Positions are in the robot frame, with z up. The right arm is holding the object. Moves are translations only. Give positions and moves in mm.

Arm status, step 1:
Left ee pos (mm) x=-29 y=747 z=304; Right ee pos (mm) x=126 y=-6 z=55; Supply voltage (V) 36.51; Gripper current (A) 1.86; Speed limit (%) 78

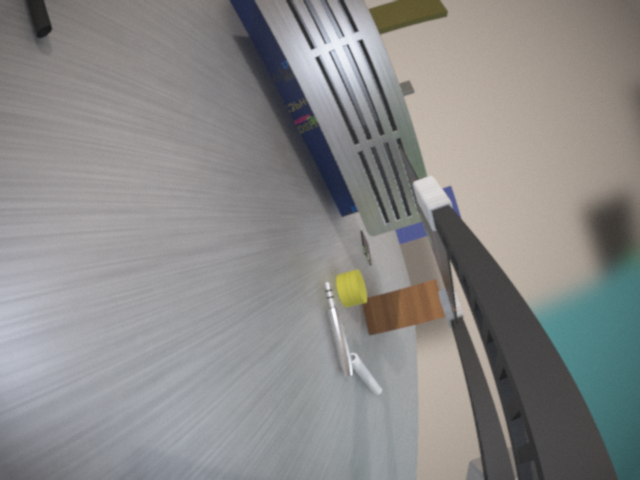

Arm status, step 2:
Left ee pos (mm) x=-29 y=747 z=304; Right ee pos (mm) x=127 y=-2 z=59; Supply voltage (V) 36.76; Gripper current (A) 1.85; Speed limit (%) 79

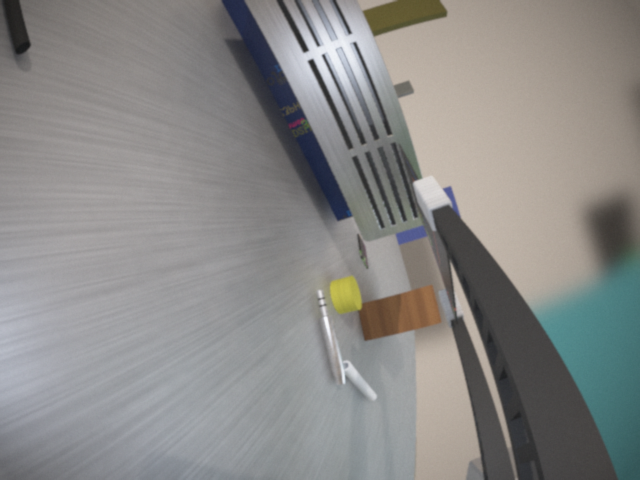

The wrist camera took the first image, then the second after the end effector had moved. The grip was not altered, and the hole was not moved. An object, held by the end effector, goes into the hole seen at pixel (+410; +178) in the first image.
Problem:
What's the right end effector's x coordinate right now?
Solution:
127 mm
